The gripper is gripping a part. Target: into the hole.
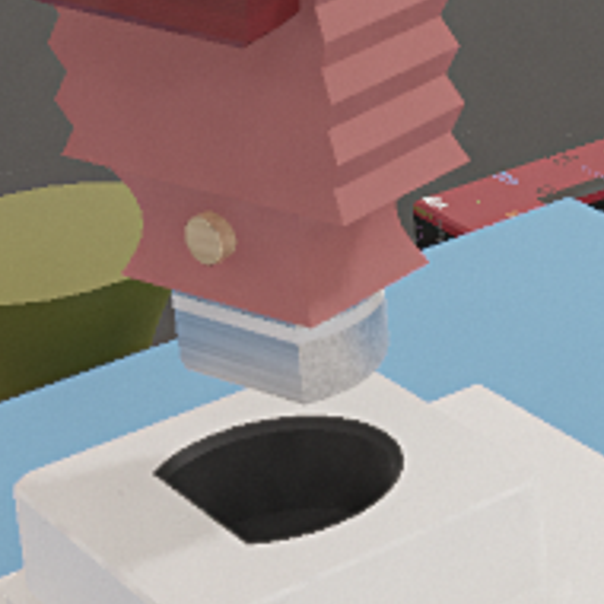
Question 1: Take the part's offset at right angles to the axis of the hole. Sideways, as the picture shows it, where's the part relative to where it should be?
Too far right
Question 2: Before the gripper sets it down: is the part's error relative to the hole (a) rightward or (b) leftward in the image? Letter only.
a
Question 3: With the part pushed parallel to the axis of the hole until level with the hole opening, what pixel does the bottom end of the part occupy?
(296, 467)
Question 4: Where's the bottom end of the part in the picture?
(285, 363)
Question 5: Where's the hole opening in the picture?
(274, 477)
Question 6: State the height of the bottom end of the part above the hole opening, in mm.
10.6 mm
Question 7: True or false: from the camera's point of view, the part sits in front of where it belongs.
False
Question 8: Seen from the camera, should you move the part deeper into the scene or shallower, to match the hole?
Shallower
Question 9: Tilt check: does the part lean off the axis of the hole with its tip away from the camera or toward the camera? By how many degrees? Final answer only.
0 degrees
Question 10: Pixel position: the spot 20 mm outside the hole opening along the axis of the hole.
(251, 277)
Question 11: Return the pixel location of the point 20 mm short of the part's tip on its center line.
(263, 160)
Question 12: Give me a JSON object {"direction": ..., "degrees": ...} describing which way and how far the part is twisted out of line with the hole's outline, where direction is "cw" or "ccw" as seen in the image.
{"direction": "ccw", "degrees": 16}
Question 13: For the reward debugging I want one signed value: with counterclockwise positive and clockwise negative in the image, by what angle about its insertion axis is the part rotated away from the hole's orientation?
16°
